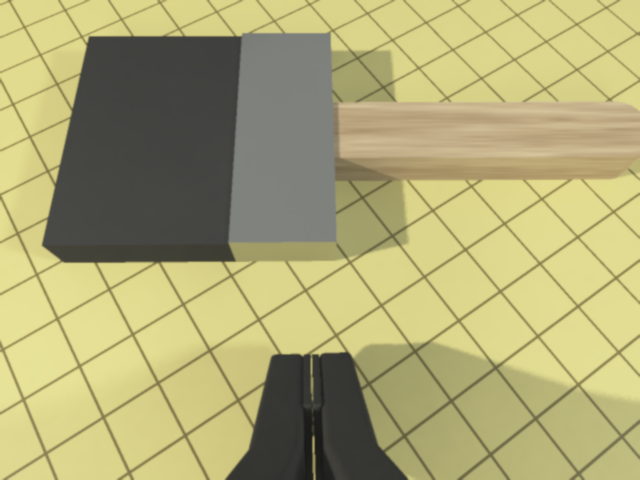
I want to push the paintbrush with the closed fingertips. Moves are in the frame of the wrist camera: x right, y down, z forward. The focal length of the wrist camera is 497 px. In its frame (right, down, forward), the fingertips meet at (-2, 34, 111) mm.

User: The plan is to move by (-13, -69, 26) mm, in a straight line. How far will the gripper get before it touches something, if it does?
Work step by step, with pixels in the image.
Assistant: Path of the gripper's tip: (312, 391) to (264, 111)
Height above the table: 8 mm to 12 mm
After 31 mm, a finger hits the paintbrush at (325, 241).
Answer: About 31 mm

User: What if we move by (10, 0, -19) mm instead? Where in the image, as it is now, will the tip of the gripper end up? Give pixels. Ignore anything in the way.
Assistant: (364, 422)

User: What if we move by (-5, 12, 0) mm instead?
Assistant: (289, 443)
